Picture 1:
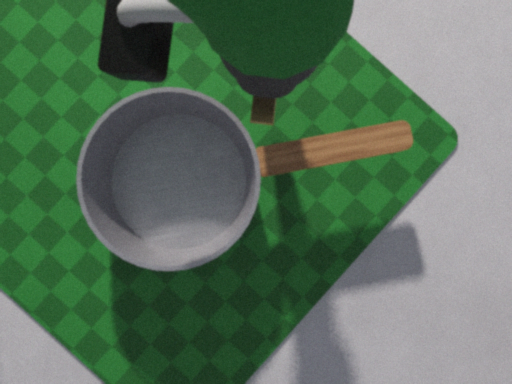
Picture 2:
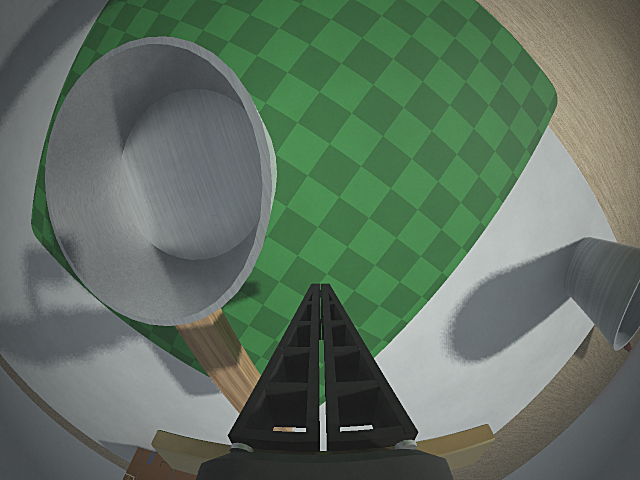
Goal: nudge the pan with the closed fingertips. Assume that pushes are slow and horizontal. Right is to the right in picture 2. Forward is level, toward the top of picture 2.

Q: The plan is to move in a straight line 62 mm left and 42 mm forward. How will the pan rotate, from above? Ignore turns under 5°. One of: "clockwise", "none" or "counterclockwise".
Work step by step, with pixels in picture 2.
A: The push goes from (320, 290) to (200, 215).
In picture 2, it goes mostly left.
The center of mass is at (171, 192). Projected to the push's height, it's at (166, 193).
The push's line passes through the center of mass.
Pushing left, through the center of mass, slides it with almost no turn.
Answer: none

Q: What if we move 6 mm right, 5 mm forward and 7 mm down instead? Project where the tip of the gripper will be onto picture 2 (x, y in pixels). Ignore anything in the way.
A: (331, 277)

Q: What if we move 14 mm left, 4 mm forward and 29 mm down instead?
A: (297, 263)

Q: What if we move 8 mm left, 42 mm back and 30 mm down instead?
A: (308, 321)

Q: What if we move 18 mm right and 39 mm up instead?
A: (364, 335)

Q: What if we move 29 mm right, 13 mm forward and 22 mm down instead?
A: (367, 253)
